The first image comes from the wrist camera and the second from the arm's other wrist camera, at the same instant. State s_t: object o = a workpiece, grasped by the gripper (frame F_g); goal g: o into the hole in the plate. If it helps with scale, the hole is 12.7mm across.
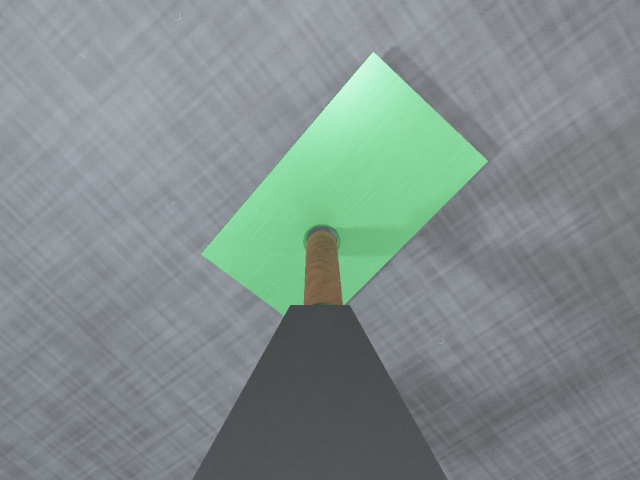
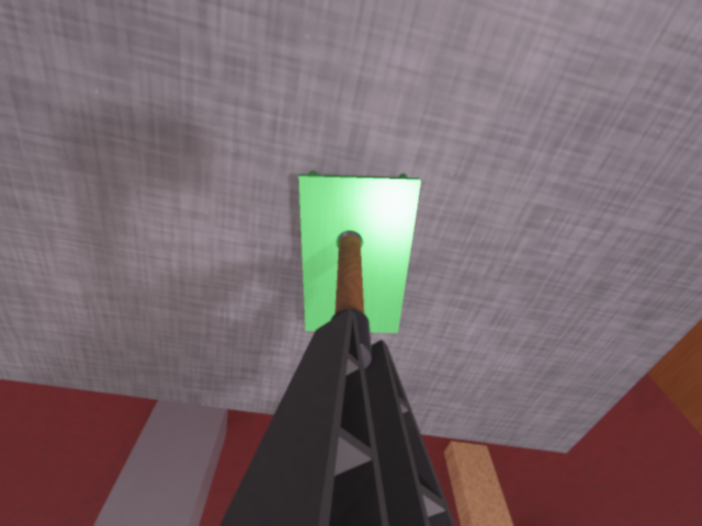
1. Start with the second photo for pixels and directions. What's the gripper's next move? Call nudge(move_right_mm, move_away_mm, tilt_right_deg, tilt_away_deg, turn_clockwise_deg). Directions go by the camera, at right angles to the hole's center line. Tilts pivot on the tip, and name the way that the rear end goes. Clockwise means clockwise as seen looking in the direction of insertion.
nudge(0.0, 0.1, 0, 0, 0)
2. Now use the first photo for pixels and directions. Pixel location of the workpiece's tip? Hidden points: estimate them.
(321, 244)
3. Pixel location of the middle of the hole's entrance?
(321, 241)
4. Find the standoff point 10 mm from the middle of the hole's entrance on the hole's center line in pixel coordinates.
(321, 251)
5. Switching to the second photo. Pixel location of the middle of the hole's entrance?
(349, 242)
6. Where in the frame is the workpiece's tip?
(349, 244)
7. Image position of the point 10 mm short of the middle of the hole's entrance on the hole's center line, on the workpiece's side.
(349, 251)
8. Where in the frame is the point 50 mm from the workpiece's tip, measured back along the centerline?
(349, 302)
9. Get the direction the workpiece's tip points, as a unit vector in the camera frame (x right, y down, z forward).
[0.00, -0.54, 0.84]
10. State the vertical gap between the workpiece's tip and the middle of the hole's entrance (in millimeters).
3 mm
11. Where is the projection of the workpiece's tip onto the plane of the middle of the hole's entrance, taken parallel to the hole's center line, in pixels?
(349, 242)
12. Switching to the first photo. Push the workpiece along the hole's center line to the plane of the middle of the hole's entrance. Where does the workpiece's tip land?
(321, 241)
